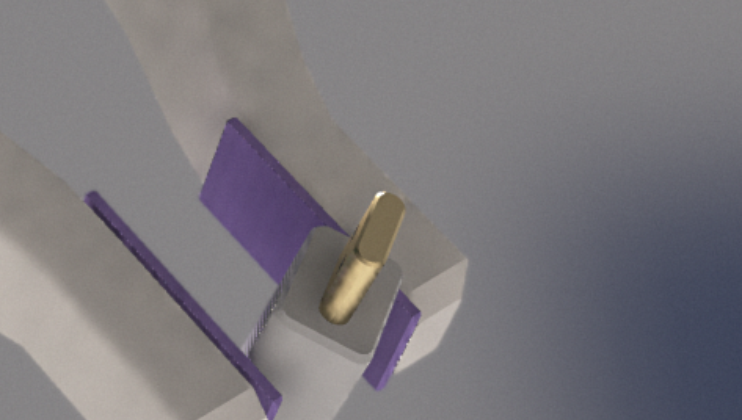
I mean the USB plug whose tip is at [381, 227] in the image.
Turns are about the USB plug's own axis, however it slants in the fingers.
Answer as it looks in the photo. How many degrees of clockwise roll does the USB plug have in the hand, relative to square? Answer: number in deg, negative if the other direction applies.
-29

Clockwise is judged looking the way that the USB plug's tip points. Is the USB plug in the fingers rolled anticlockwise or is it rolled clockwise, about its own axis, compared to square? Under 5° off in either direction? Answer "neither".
clockwise

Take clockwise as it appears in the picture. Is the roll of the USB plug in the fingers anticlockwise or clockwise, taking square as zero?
anticlockwise

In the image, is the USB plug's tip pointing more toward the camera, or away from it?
toward

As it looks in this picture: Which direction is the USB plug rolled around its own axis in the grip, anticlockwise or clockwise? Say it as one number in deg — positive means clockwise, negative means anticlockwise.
-29
